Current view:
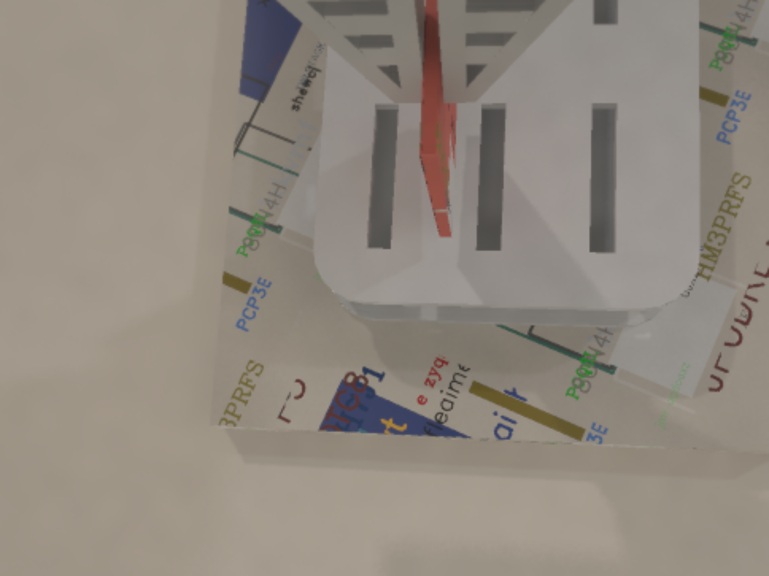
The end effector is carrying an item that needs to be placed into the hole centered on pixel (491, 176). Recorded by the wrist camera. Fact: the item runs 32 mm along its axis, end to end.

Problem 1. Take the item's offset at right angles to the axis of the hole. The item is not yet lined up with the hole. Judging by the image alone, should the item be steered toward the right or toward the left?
Toward the right

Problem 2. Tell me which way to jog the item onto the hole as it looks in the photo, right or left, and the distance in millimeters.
Right, 7.0 millimeters

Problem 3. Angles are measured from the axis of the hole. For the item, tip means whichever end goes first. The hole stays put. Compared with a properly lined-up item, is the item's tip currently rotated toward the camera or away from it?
The tip is rotated 3° away from the camera.

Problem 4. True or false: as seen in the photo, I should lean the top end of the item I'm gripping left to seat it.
False

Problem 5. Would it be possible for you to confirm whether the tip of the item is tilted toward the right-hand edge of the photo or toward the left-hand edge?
It is tilted toward the right-hand edge.

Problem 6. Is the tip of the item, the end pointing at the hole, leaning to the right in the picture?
Yes
